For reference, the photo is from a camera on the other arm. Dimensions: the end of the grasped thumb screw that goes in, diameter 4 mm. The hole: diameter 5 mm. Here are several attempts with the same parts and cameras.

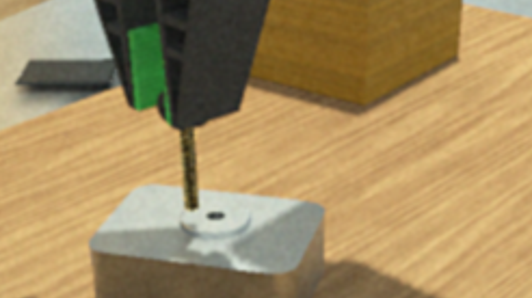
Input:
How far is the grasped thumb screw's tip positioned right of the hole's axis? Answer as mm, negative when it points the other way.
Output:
-5.8
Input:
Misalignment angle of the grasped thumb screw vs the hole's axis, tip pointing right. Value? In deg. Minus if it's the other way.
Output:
0
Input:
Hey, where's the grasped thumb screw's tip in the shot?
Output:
x=191, y=208
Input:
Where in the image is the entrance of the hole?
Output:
x=215, y=215
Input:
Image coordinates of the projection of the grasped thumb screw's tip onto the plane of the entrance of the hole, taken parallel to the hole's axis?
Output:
x=192, y=223
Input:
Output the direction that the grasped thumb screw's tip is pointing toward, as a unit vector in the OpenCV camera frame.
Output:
[0.02, 0.84, 0.55]
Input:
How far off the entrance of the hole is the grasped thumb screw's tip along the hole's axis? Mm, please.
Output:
4.4 mm

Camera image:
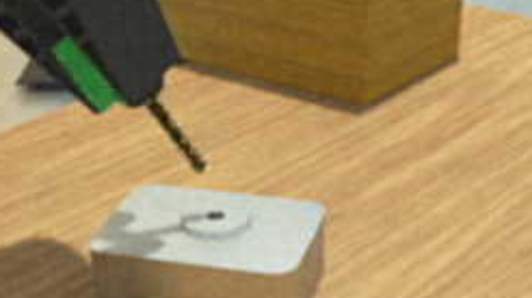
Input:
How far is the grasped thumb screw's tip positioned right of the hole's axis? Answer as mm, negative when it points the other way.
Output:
-2.5
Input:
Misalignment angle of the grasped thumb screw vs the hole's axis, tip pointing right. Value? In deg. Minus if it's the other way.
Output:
+33
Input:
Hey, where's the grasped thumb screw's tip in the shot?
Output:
x=203, y=170
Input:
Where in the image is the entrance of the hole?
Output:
x=215, y=215
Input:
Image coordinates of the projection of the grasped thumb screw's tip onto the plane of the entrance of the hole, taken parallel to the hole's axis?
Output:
x=205, y=210
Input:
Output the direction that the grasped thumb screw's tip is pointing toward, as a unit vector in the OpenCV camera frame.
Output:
[0.57, 0.72, 0.41]
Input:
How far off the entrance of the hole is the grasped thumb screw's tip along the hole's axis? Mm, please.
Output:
11.1 mm

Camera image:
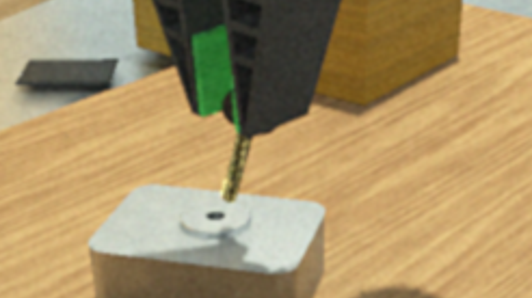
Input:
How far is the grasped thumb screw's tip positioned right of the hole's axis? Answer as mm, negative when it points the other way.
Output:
+3.5
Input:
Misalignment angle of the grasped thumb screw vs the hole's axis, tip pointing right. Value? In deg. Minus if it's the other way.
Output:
-13
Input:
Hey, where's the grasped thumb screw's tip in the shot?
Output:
x=228, y=197
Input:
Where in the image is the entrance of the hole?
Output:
x=215, y=215
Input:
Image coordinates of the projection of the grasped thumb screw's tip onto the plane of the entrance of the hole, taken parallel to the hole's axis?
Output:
x=229, y=224
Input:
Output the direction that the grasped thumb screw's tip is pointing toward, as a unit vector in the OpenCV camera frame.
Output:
[-0.21, 0.65, 0.73]
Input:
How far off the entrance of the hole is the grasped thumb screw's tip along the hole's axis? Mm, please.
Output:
7.4 mm

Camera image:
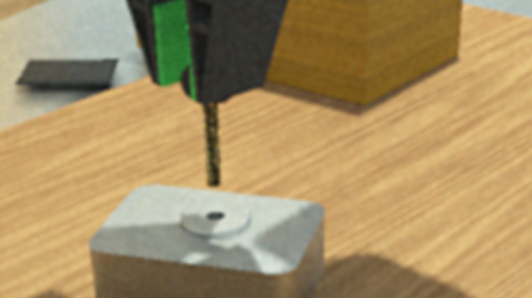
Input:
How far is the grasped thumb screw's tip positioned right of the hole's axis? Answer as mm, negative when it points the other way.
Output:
0.0
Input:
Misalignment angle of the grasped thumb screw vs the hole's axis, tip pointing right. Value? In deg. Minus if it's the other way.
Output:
0
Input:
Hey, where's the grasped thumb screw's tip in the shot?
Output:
x=214, y=185
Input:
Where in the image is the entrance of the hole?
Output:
x=215, y=215
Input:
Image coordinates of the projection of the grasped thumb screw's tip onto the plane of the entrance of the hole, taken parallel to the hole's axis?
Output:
x=215, y=215
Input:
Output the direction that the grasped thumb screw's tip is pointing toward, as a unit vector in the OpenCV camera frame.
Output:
[0.02, 0.84, 0.55]
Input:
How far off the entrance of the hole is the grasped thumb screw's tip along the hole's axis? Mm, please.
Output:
8.6 mm
